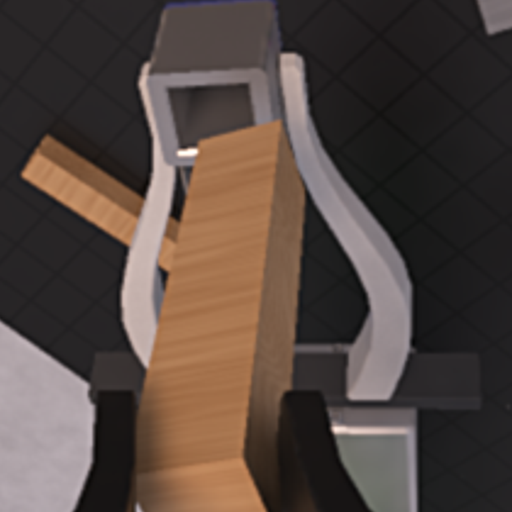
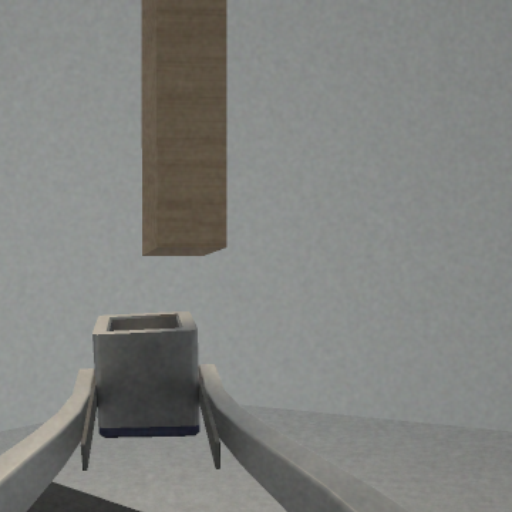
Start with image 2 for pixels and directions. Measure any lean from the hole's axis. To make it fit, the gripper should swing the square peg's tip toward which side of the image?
Right
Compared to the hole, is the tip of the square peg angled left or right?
Left.
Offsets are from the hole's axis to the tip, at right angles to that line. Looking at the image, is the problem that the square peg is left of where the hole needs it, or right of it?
It's right of it.
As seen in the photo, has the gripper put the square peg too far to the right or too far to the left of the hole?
It has put it too far to the right.
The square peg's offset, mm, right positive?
10 mm
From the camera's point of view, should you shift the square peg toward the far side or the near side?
The near side
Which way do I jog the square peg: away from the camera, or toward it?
toward
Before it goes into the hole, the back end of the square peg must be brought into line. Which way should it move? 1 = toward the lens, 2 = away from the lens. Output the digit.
1
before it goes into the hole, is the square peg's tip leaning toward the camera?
yes
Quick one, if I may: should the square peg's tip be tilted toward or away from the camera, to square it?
Away
